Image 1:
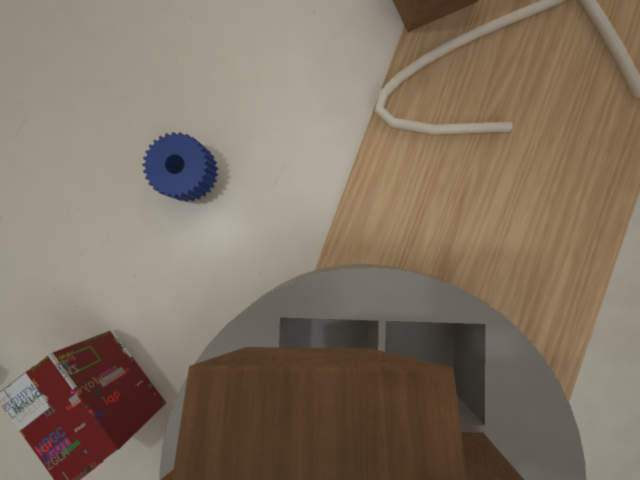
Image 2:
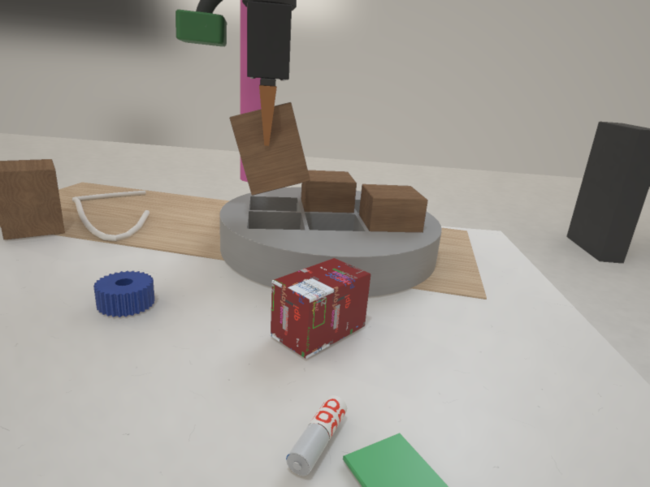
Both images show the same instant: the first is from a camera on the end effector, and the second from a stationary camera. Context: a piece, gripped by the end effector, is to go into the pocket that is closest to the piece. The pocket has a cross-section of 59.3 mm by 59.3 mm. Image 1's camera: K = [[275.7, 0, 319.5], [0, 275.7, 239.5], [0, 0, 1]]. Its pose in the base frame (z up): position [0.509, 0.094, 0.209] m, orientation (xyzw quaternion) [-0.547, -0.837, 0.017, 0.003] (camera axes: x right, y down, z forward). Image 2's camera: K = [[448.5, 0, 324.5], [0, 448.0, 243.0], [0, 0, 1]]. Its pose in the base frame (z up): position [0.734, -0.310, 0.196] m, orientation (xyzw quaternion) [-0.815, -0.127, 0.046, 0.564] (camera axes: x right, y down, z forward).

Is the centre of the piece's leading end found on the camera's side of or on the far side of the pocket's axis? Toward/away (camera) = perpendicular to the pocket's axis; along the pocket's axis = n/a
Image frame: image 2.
camera's side

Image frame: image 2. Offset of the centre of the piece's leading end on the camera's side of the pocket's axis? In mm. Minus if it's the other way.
9.9

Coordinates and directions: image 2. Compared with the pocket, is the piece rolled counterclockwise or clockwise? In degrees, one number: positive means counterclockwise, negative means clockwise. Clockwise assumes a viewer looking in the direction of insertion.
0

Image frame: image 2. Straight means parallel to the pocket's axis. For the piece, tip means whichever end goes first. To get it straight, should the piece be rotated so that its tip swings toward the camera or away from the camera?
Away from the camera

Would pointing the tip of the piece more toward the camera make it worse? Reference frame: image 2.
Yes

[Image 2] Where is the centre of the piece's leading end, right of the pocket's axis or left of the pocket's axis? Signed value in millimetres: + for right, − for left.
3.9

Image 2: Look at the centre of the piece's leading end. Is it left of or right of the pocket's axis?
right

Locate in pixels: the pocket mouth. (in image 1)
(327, 369)

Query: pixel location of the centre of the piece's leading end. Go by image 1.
(306, 418)

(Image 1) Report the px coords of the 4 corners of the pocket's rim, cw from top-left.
(279, 317), (378, 320), (376, 421), (276, 418)

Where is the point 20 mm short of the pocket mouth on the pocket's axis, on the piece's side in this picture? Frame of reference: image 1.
(328, 385)

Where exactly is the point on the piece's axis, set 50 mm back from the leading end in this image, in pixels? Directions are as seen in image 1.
(315, 474)

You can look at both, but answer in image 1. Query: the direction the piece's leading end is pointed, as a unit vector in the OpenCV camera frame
[-0.09, 0.31, 0.95]

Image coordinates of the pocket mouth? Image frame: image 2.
(275, 220)

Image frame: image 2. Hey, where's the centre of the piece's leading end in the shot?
(280, 184)

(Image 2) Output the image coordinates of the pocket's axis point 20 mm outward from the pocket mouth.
(276, 202)

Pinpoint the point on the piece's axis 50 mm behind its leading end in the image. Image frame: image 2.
(267, 135)

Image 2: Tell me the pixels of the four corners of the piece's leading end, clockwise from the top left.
(254, 186), (305, 173), (309, 181), (252, 195)

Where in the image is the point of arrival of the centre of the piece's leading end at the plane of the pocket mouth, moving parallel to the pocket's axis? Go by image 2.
(279, 223)

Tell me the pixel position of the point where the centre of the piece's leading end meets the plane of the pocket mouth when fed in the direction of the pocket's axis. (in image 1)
(310, 374)
